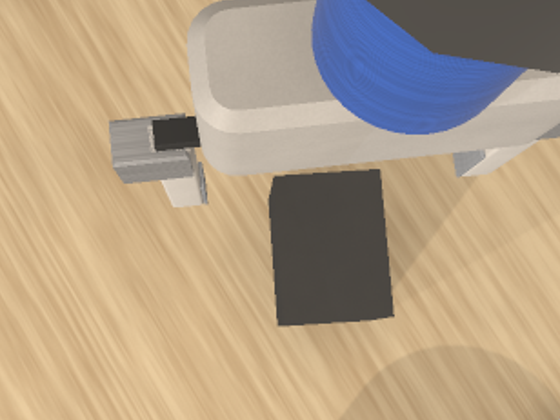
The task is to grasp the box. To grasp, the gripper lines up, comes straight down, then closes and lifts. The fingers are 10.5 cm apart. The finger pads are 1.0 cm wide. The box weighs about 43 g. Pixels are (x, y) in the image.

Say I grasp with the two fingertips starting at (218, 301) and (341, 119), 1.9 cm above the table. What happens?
A finger catches its edge, and pushes it aside.
